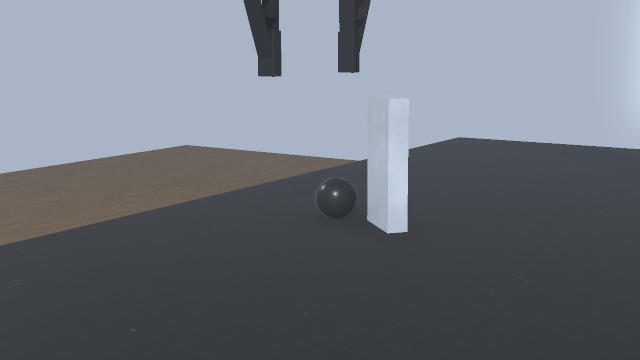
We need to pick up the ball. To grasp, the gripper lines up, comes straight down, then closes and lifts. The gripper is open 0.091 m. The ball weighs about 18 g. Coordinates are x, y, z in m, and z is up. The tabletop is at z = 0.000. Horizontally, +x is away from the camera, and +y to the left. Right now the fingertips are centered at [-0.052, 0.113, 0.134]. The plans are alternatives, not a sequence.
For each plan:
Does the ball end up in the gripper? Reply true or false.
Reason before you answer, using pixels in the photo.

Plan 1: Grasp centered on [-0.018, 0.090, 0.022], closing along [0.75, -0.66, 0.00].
Open fingertips: [304, 203] and [367, 188]
Their height above the table: 0.022 m
Way in: clear.
The fingers overlap it by 0.017 m from their tips.
Width at the pads: 0.037 m
Once gripped, the pads press on it about 10° from head-on.
Weight: about 18 g
Center of mass: [336, 198], 0.001 m horizontally from the middle of where it's gripped
The pads can hold that.
Answer: true

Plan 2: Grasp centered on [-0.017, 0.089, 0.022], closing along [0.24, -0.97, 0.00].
Open fingertips: [289, 197] and [384, 192]
Their height above the table: 0.022 m
Way in: clear.
The fingers overlap it by 0.017 m from their tips.
Width at the pads: 0.037 m
Once gripped, the pads press on it about 10° from head-on.
Weight: about 18 g
Center of mass: [336, 198], 0.001 m horizontally from the middle of where it's gripped
The pads can hold that.
Answer: true

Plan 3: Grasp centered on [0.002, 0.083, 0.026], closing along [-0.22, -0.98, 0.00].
Open fingertips: [297, 186] and [391, 189]
Their height above the table: 0.026 m
Way in: clear.
The fingers overlap it by 0.008 m from their tips.
They meet a corner or a slope.
That's too steep for friction to hold.
Answer: false

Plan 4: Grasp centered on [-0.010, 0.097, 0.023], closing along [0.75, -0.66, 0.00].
Open fingertips: [296, 200] and [360, 186]
Their height above the table: 0.023 m
Way in: clear.
The fingers overlap it by 0.016 m from their tips.
Width at the pads: 0.037 m
Once gripped, the pads press on it about 10° from head-on.
Weight: about 18 g
Center of mass: [336, 198], 0.009 m horizontally from the middle of where it's gripped
The pads can hold that.
Answer: true

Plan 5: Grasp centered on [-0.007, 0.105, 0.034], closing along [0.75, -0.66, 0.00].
Open fingertips: [287, 187] and [351, 174]
Their height above the table: 0.034 m
Way in: clear.
The fingers overlap it by 0.002 m from their tips.
They meet a corner or a slope.
That's too steep for friction to hold.
Answer: false

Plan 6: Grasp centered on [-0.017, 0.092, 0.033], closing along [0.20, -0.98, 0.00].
Open fingertips: [285, 186] and [382, 182]
Their height above the table: 0.033 m
Way in: clear.
The fingers overlap it by 0.006 m from their tips.
They meet a corner or a slope.
That's too steep for friction to hold.
Answer: false
